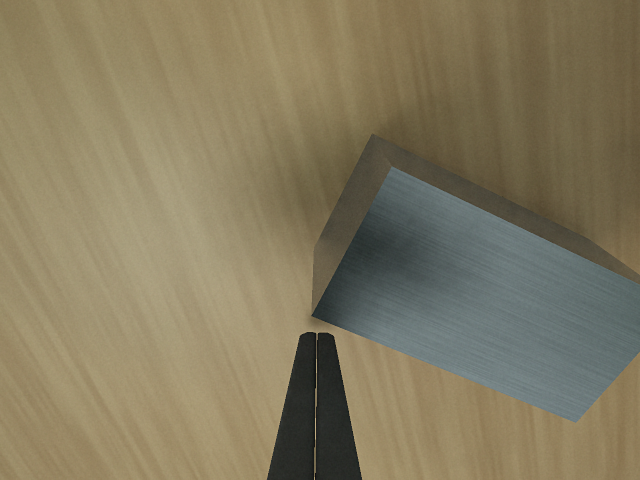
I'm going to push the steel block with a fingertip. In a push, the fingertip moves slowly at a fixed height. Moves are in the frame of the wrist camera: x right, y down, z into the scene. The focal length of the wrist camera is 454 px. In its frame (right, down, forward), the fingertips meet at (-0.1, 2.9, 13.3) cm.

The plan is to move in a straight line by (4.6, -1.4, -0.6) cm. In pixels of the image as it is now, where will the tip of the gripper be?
(479, 291)

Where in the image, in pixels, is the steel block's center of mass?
(469, 271)

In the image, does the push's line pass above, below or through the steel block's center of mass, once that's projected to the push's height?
Below it

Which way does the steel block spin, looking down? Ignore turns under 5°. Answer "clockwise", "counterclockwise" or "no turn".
counterclockwise
